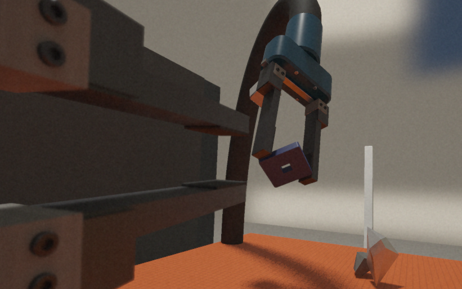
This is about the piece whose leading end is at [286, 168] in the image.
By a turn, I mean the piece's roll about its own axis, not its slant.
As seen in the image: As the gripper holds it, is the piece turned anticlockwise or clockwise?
Clockwise
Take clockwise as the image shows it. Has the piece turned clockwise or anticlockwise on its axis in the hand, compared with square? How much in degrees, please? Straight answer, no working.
Clockwise, 25°
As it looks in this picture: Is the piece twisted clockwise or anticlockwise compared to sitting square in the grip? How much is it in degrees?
Clockwise, 25°
